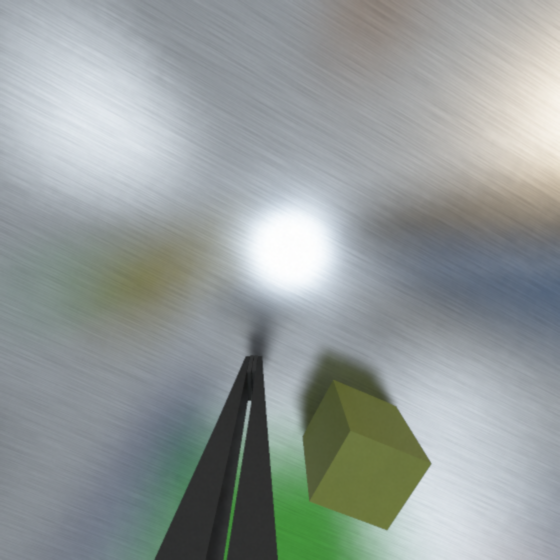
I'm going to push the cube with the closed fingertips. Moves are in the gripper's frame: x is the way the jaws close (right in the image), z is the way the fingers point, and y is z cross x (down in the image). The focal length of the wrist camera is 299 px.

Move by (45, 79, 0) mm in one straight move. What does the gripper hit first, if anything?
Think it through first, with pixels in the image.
Path of the gripper's tip: (254, 368) to (332, 486)
Height above the table: 7 mm to 7 mm
After 43 mm, a finger hits the cube at (312, 495).
Answer: The cube
